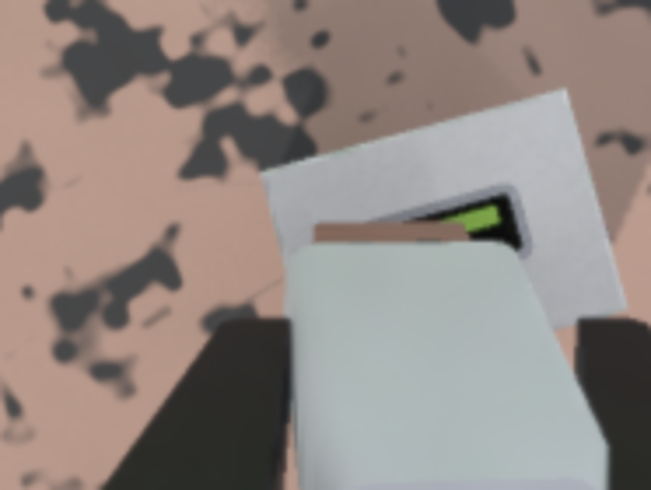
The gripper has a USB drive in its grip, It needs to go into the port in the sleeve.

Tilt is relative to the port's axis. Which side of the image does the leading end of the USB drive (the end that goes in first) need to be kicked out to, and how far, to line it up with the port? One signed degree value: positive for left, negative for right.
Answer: -4°
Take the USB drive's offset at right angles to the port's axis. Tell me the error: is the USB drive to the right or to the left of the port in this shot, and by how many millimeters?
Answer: To the left, 4.6 millimeters
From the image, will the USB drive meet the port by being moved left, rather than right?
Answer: No
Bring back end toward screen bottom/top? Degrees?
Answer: Toward screen top, 18°
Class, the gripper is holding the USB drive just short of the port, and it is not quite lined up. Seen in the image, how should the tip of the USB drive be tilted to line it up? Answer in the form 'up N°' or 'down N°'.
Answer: down 18°
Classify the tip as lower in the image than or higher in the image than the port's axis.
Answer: Lower
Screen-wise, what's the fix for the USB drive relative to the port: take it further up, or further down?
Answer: Take it further up on the screen.
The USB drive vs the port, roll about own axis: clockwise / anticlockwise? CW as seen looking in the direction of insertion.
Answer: Clockwise
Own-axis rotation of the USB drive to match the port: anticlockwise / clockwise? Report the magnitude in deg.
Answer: 15 degrees anticlockwise
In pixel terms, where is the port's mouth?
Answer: (443, 240)
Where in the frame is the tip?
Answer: (388, 248)
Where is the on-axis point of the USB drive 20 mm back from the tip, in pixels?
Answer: (413, 341)
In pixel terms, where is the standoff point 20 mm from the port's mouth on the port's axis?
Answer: (455, 243)
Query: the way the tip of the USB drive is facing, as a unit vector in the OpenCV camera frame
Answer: [-0.11, -0.13, 0.99]
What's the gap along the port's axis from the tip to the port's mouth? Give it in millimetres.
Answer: Hard to tell when looking along the axis: roughly 0 to 16 mm. A look from the side would help.
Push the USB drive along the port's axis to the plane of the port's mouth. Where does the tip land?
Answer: (387, 248)
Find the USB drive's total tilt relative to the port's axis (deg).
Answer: 18
